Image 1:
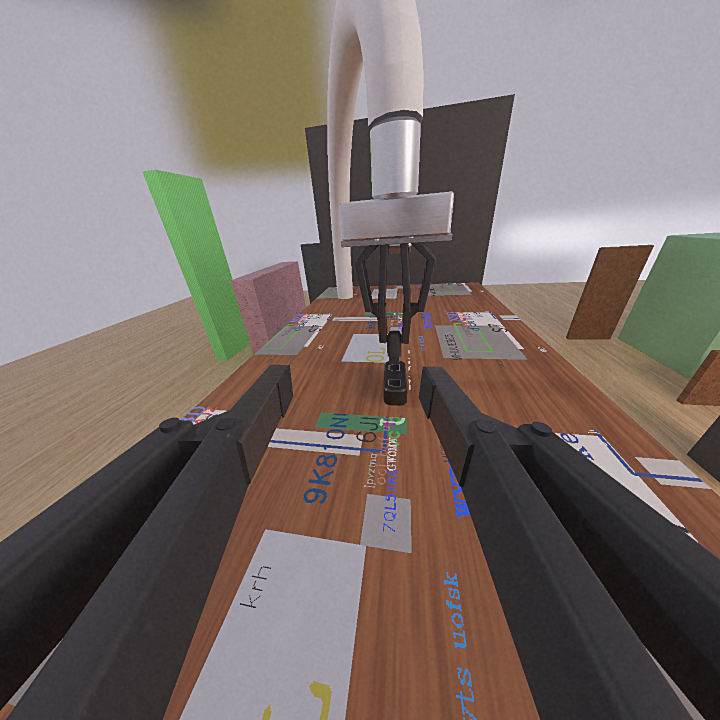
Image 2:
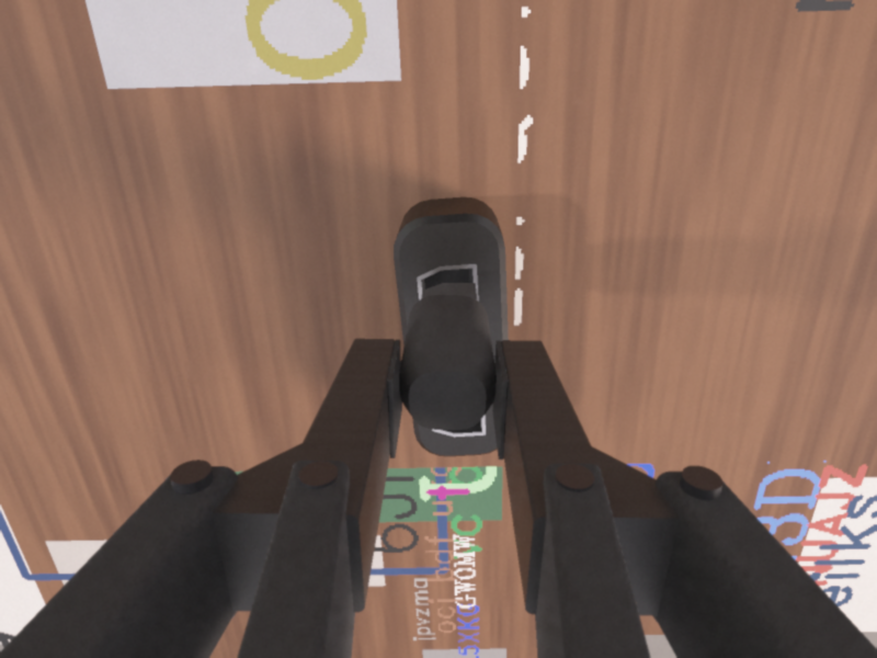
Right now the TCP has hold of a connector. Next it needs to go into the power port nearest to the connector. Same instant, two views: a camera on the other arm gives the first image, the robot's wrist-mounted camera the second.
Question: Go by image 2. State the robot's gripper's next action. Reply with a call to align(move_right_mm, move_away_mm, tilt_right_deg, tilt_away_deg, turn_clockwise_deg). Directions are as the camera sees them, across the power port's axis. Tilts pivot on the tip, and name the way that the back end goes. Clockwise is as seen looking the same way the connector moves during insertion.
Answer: align(0.0, -0.2, 0, 0, -5)
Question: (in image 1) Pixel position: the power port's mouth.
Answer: (394, 367)
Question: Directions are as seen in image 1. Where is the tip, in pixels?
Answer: (394, 362)
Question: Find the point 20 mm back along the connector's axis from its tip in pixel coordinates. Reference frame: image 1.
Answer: (394, 349)
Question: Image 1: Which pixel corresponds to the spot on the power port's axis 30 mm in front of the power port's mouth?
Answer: (394, 347)
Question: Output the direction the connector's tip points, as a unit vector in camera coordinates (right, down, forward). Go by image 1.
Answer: [0.07, 0.87, 0.49]
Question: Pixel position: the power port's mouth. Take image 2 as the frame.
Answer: (448, 296)
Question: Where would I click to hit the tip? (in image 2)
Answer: (448, 309)
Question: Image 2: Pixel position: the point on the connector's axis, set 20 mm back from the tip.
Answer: (448, 344)
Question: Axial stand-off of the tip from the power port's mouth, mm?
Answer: 8.5 mm
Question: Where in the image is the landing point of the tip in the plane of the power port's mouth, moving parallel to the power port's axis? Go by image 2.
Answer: (448, 297)
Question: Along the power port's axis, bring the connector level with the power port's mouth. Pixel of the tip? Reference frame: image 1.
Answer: (394, 367)
